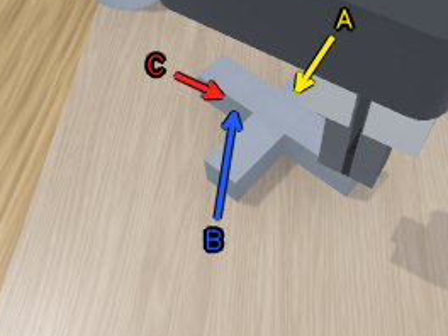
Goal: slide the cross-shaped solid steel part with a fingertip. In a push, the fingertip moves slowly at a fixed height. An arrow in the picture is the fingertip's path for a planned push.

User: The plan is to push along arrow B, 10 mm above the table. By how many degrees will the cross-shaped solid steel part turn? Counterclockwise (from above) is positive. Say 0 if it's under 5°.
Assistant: -29
